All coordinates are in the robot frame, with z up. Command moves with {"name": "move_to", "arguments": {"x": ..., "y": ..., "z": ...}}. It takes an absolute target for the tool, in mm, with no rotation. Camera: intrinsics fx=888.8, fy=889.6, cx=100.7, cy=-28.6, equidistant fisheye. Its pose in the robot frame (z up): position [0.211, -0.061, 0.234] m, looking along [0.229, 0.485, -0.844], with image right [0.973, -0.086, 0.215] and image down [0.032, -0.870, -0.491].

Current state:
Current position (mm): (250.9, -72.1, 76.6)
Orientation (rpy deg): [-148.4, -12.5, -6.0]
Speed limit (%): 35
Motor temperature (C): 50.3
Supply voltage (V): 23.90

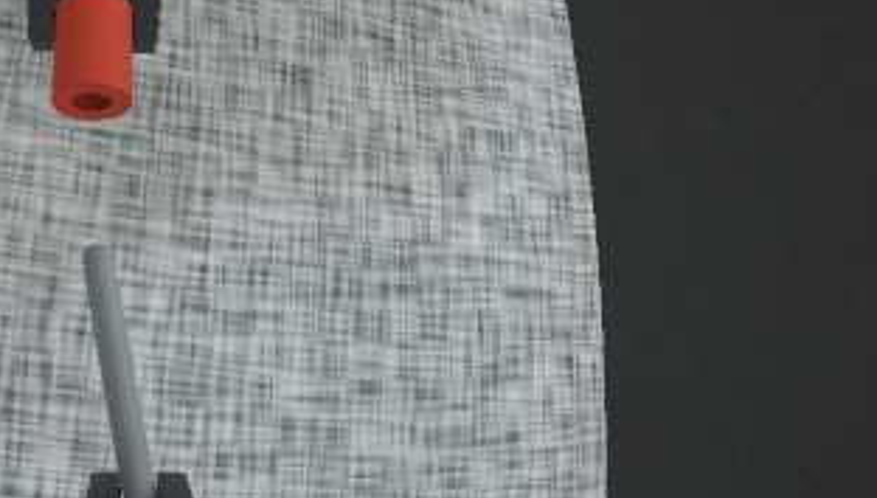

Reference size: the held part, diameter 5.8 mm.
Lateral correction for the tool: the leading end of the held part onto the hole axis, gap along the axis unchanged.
{"name": "move_to", "arguments": {"x": 249.0, "y": -71.6, "z": 79.9}}
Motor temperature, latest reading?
50.3 C
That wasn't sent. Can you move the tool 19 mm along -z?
{"name": "move_to", "arguments": {"x": 250.9, "y": -72.1, "z": 57.6}}
